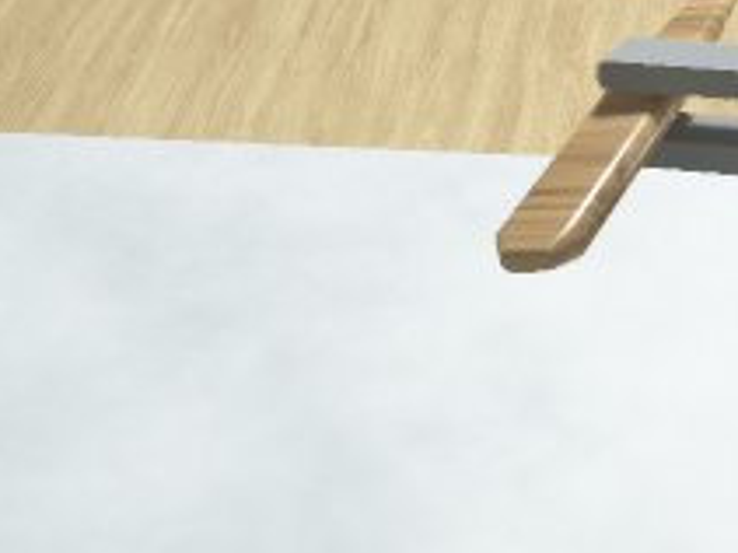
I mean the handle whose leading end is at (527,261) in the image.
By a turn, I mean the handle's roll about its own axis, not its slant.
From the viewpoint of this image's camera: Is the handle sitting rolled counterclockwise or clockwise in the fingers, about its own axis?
Counterclockwise
